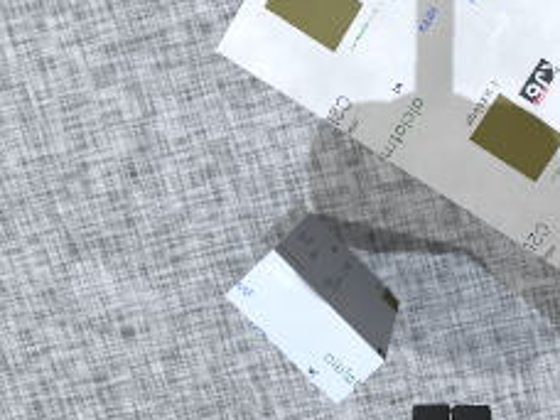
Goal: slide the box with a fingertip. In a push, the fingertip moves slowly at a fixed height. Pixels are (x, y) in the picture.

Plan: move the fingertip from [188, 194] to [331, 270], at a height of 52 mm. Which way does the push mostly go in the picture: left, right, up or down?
right

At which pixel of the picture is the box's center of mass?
[322, 299]

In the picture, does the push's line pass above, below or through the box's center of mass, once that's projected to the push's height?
Above it

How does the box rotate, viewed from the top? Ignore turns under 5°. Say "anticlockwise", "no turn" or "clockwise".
clockwise
